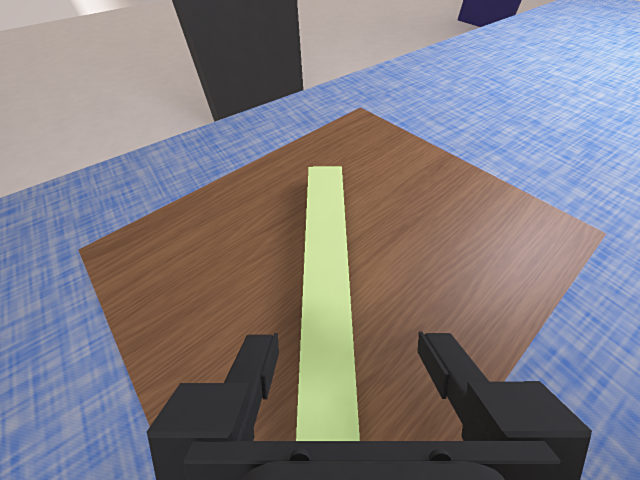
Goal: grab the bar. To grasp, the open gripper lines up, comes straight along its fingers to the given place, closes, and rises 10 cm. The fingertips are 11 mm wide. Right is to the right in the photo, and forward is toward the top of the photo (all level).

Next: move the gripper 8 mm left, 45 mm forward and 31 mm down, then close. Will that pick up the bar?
No.

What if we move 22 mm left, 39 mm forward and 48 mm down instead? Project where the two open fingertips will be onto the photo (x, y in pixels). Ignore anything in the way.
[261, 307] and [356, 306]

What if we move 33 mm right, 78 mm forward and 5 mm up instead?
[341, 213] and [446, 212]
